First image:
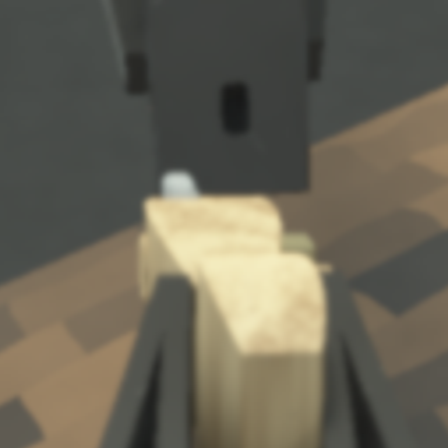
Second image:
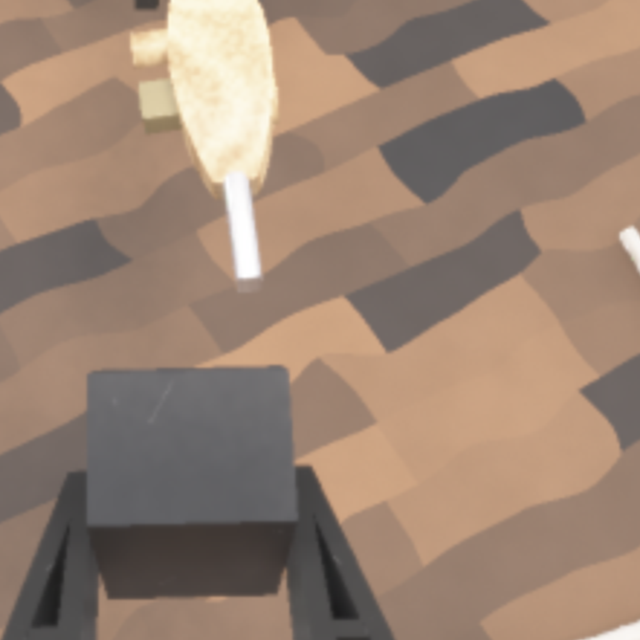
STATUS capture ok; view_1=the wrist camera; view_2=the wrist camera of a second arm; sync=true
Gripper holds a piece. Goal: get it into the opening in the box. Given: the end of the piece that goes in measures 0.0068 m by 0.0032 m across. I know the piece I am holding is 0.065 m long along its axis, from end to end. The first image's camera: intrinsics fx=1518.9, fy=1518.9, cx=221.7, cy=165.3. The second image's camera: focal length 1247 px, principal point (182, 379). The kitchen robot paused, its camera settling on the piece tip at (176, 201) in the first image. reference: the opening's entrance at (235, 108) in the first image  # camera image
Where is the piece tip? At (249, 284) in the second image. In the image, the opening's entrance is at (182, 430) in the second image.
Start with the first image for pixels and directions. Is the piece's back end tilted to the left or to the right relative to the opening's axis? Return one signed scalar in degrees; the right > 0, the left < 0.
6.0
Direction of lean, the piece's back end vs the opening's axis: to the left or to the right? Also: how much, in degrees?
Right, 6.0 degrees
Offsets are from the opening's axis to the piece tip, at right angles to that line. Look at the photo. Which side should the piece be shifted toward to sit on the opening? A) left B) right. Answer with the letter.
B
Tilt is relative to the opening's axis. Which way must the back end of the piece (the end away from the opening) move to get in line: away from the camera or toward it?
Away from the camera
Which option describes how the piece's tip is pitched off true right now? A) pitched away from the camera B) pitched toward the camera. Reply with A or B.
A
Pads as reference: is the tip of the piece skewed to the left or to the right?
Left
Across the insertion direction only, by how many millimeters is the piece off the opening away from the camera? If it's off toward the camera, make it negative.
+2.1 mm
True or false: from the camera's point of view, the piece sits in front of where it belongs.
False
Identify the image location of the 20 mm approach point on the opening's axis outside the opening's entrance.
(249, 173)
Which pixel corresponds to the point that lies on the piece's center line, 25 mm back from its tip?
(206, 267)
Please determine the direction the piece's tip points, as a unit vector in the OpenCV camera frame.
[-0.15, -0.24, 0.96]
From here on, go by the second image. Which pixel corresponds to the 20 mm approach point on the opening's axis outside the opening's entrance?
(178, 276)
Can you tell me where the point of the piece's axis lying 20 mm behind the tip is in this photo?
(229, 134)
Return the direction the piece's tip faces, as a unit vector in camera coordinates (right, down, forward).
[0.11, 0.97, -0.22]
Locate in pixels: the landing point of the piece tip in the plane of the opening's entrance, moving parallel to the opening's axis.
(256, 437)
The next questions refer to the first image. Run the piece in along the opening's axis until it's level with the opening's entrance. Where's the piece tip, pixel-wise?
(169, 134)
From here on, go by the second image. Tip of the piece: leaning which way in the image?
Right
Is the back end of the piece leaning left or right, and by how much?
Left, 4.8°
